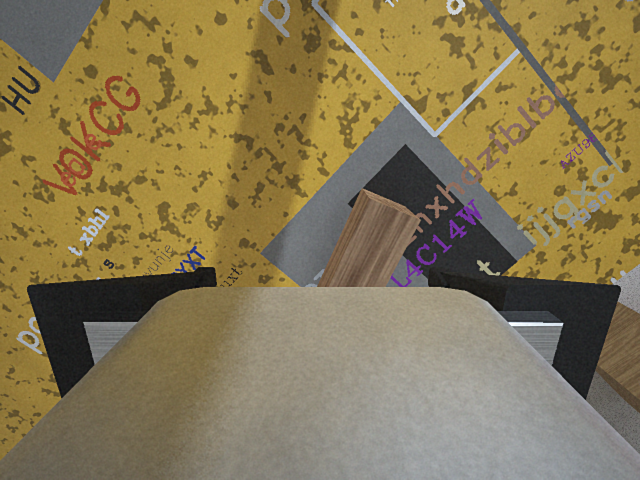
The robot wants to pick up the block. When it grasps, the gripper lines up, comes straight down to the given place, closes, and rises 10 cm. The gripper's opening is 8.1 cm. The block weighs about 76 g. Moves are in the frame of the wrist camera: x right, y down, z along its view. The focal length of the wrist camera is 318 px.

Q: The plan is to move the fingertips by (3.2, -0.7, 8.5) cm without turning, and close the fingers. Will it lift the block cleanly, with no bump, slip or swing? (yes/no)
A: yes

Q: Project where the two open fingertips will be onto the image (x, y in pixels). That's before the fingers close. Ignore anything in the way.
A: (308, 249) and (432, 249)
